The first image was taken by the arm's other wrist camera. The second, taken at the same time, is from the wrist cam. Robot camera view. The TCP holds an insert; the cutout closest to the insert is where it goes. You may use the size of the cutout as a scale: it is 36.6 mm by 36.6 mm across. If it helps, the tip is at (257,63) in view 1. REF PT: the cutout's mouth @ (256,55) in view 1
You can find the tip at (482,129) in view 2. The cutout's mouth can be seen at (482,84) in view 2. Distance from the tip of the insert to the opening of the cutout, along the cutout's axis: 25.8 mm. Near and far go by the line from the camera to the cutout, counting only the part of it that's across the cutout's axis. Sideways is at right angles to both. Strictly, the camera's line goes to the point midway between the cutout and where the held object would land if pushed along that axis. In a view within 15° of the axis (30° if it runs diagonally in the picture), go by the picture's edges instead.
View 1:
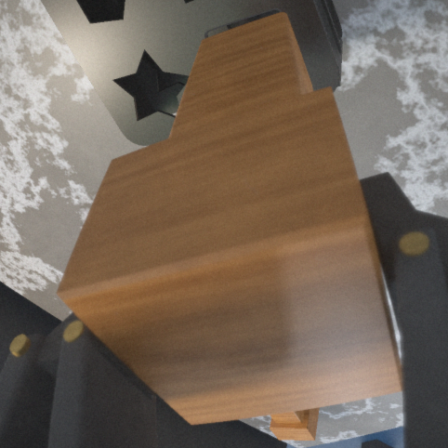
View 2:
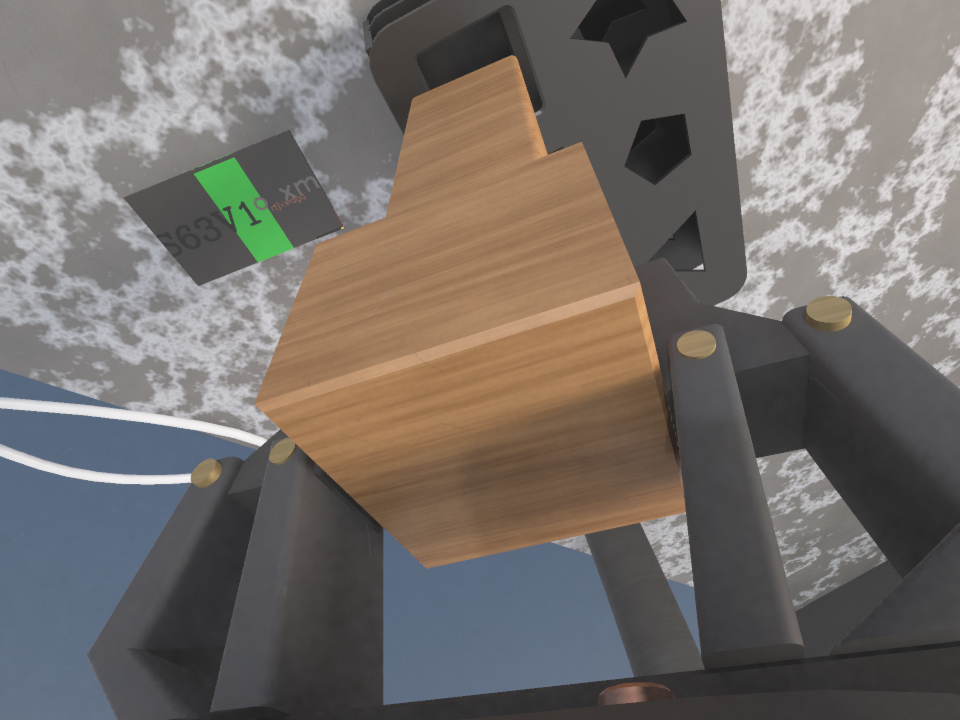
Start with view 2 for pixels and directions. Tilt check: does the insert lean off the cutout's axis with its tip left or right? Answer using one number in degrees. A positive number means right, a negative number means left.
10
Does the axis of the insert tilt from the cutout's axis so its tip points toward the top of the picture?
yes
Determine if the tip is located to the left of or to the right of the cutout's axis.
left
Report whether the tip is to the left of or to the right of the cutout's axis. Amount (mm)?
left, 5.2 mm
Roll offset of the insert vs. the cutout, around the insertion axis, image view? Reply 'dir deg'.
cw 2
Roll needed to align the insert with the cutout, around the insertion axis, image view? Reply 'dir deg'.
ccw 2
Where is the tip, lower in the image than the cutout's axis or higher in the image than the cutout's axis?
lower
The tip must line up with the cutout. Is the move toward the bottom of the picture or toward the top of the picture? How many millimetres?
up, 7.8 mm
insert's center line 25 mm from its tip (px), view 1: (257,87)
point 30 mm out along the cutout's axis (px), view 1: (243,83)
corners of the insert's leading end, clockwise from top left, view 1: (203,41), (283,13), (309,85), (234,109)
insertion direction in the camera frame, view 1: [0.20, -0.72, 0.67]
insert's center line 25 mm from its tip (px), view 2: (484,160)
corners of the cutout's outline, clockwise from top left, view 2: (414,57), (510,5), (544,108), (459,152)
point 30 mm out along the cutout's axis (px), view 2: (500,107)
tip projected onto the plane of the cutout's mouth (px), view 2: (469,108)
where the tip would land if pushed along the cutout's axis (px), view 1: (267,41)
